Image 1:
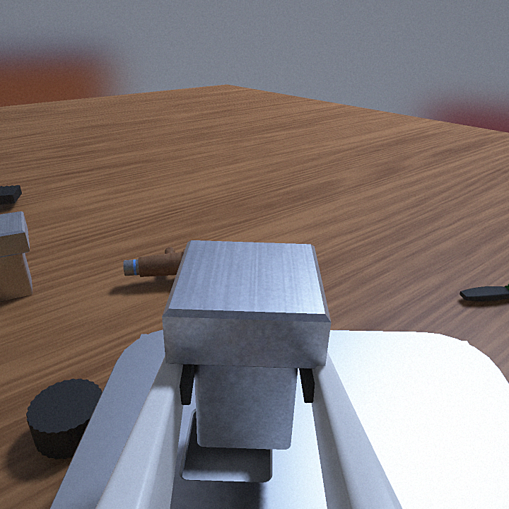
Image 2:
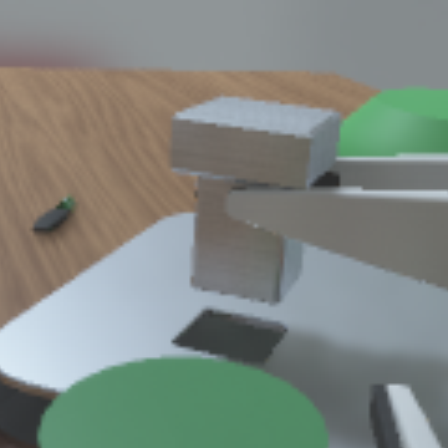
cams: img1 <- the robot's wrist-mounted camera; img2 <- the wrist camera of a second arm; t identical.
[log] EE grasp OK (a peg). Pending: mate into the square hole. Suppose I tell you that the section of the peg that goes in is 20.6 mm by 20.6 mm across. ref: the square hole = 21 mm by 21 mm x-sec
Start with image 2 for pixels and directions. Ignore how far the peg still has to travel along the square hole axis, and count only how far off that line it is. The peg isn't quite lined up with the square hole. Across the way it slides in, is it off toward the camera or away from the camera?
away
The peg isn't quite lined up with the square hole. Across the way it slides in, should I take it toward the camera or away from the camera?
toward
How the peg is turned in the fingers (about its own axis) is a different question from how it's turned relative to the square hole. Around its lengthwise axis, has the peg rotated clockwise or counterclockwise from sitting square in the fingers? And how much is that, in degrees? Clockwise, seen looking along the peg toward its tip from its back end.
2.3° clockwise
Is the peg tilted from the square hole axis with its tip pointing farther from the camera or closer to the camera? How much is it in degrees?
1.5° closer
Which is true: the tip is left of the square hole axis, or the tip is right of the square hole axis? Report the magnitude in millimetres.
2.6 mm right
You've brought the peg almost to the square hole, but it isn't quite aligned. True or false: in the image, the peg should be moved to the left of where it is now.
True
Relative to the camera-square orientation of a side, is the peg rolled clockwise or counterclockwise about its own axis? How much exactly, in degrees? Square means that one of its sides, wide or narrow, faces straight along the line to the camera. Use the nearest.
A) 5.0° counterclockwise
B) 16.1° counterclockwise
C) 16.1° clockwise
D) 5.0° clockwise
C
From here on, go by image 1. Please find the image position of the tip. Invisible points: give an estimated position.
(245, 412)
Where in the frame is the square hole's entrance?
(228, 441)
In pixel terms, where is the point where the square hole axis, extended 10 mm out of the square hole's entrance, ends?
(227, 413)
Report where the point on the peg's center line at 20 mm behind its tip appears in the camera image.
(247, 346)
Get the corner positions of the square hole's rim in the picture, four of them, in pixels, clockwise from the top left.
(193, 408), (270, 410), (270, 481), (180, 478)
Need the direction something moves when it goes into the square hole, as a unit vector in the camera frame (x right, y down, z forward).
[0.00, 0.89, 0.46]
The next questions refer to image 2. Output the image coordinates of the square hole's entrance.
(232, 334)
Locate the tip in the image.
(247, 281)
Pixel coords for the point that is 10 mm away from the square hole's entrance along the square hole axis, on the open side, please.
(235, 294)
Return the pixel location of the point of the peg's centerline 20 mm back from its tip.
(254, 196)
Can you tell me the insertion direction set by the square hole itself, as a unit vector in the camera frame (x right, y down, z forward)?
[-0.08, 0.93, 0.37]
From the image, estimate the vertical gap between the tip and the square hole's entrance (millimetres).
11.7
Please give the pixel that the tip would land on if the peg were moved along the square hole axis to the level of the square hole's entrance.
(244, 327)
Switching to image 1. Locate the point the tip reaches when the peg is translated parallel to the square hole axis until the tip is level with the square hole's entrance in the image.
(246, 446)
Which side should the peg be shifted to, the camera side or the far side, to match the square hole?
The far side, 1.7 mm.
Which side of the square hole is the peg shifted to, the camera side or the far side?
The camera side, 1.7 mm.
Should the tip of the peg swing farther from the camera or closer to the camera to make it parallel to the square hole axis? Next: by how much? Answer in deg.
0.2° closer
